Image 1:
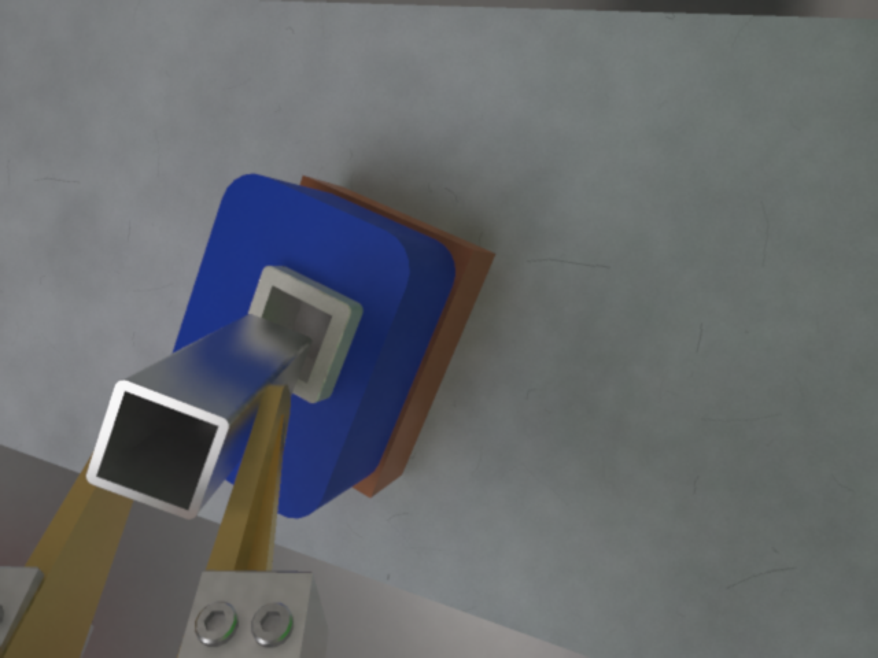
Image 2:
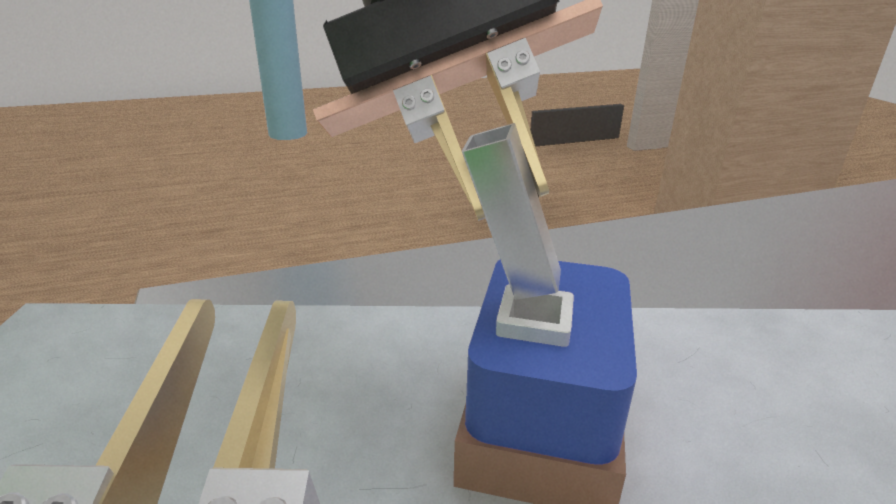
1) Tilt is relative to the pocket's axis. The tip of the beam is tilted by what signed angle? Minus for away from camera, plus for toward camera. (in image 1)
-19°
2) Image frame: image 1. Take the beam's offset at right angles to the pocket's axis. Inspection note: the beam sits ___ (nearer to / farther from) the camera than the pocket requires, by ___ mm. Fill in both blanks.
Farther from, 2.9 mm
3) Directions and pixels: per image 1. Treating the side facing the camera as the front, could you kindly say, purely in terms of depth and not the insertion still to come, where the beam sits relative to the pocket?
Behind it
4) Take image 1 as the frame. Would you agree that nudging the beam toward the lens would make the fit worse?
No
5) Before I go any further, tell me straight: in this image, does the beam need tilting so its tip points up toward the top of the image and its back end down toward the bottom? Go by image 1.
No
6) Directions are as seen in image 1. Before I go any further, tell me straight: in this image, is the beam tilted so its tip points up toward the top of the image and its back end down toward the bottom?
Yes
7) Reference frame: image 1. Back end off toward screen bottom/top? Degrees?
Toward screen bottom, 9°
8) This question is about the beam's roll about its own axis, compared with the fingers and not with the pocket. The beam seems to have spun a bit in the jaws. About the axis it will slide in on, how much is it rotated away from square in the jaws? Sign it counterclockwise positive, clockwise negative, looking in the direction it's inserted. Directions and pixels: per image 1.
-21°
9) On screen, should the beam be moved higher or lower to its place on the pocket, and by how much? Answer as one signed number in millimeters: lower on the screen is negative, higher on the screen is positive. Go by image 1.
+5.6 mm
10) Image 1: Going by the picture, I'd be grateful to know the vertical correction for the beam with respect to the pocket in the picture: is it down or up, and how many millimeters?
Up, 5.6 mm
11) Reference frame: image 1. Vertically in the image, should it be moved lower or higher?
Higher
